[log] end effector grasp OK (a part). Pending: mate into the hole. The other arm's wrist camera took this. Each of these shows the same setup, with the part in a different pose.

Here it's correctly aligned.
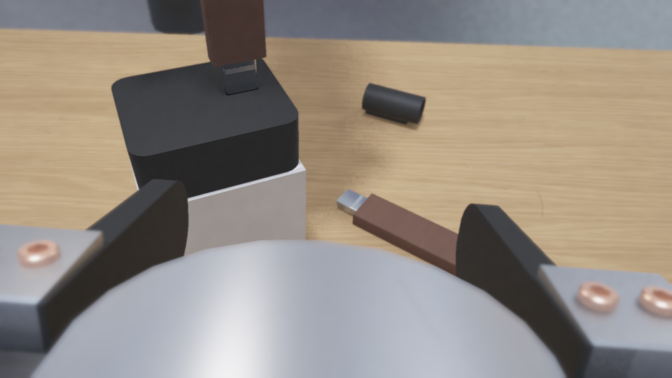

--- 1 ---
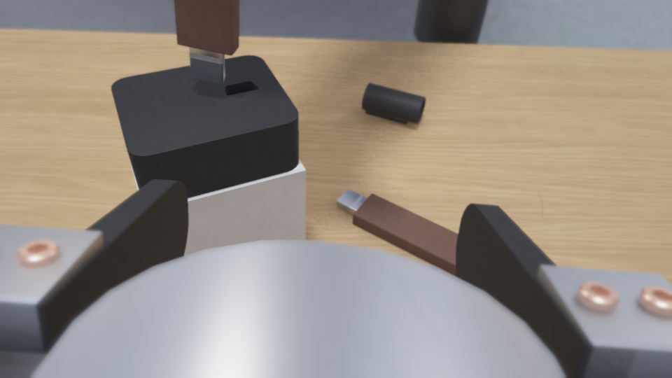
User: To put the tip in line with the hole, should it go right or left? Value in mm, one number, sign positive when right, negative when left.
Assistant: 10.2
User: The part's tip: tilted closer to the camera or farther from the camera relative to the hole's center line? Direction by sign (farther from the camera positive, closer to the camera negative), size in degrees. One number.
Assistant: -1.2
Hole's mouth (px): [240, 87]

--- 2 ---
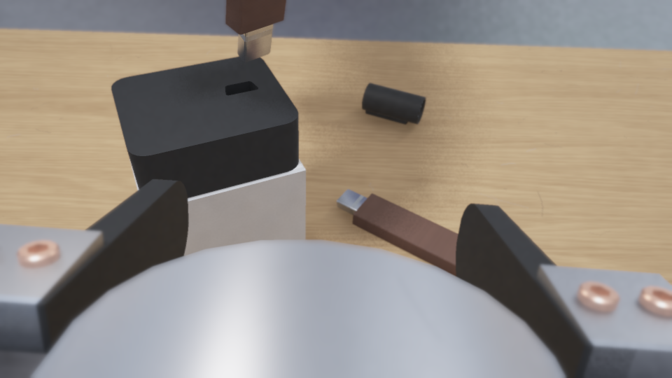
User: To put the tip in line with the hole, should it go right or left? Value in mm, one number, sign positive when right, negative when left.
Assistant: -5.1
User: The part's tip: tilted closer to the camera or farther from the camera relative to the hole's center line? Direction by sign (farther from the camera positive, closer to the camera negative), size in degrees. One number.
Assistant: 5.3
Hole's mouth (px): [240, 87]

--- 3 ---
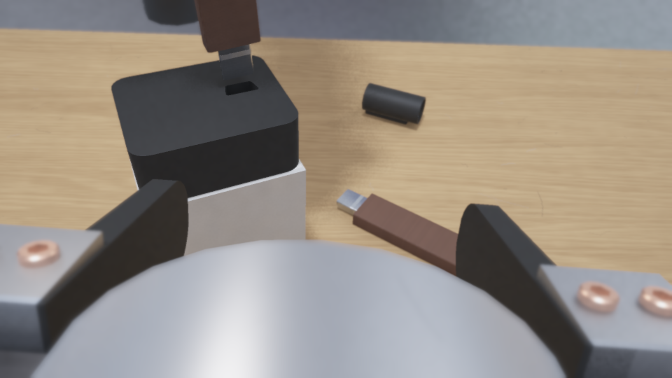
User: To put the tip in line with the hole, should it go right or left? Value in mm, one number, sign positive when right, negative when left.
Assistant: 0.8
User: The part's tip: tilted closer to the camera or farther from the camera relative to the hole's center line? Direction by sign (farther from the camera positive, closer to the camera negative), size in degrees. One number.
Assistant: 0.8
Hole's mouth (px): [240, 87]

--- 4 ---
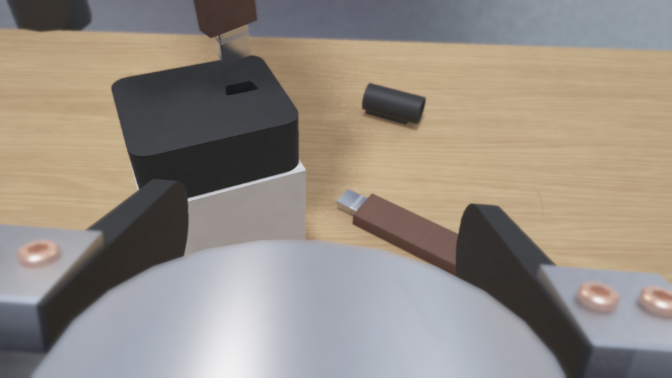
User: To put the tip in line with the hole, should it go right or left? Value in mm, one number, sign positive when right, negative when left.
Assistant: 1.2
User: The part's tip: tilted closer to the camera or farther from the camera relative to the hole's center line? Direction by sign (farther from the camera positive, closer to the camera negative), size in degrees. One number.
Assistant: 0.9
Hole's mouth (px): [240, 87]

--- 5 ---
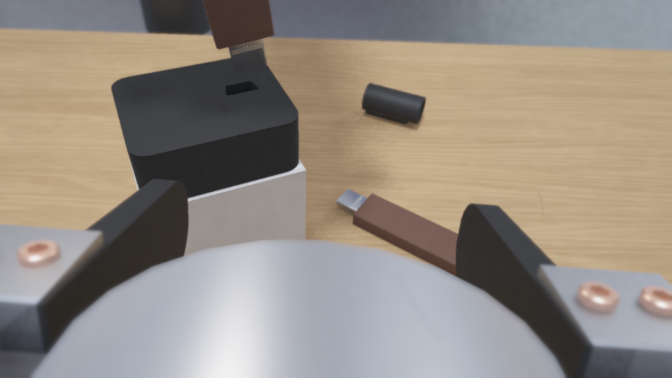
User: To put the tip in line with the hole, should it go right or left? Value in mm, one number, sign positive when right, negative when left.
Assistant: -3.9
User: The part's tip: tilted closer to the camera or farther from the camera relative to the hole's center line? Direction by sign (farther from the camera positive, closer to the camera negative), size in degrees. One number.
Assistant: 11.3
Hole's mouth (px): [240, 87]

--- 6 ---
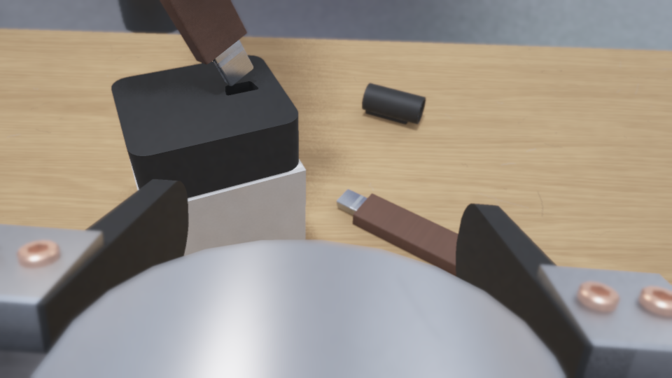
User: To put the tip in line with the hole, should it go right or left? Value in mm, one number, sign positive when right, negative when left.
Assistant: 0.3
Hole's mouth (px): [240, 87]

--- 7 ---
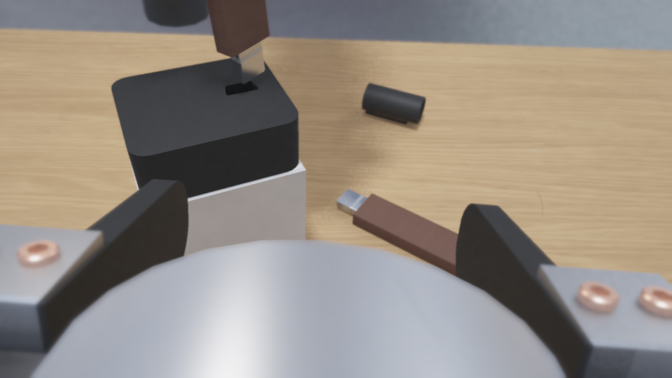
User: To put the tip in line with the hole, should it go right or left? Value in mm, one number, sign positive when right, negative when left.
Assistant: -3.4
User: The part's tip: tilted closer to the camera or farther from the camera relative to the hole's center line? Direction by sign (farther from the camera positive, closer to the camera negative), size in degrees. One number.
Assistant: -1.2
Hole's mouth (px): [240, 87]
